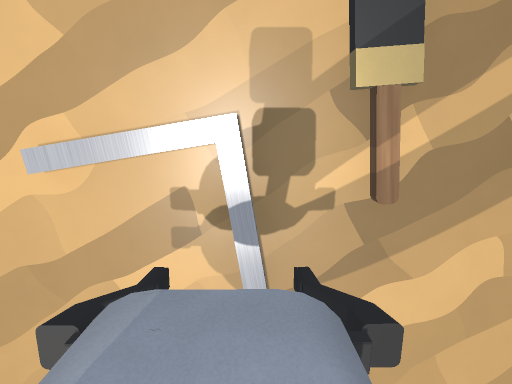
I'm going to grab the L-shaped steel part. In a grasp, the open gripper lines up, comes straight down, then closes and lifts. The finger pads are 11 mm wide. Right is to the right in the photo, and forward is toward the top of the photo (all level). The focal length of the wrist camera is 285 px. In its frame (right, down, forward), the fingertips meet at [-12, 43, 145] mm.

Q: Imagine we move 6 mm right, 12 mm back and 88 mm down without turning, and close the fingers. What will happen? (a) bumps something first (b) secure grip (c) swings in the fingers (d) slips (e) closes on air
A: c

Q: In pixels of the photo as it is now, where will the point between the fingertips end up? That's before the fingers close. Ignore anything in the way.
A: [246, 238]

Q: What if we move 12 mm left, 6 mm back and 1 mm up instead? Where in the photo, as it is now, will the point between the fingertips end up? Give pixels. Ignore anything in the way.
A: [208, 288]
